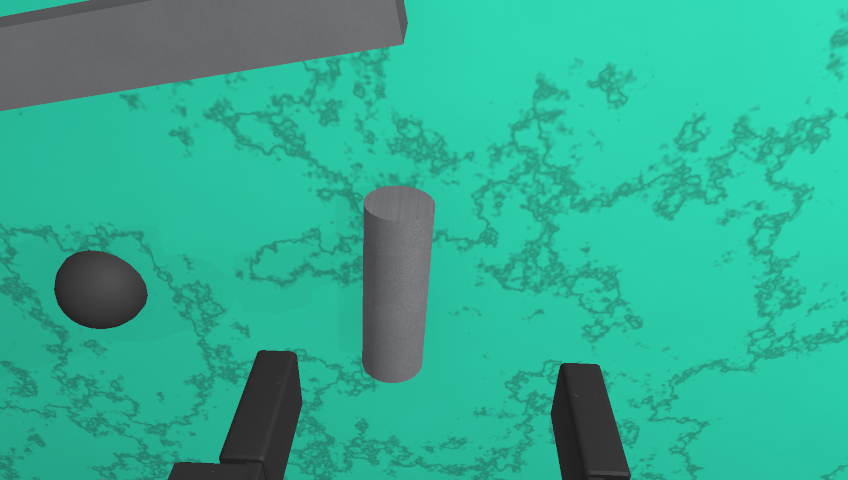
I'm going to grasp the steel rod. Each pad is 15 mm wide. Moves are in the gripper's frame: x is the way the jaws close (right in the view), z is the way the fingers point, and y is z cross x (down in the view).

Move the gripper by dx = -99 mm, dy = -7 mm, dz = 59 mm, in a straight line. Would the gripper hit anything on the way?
No

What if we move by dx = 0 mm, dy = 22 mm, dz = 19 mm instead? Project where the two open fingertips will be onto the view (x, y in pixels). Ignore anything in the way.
(320, 383) and (534, 392)

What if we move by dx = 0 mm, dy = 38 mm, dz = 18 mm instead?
(322, 426) and (526, 435)

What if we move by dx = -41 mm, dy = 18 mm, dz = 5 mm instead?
(153, 409) and (384, 419)
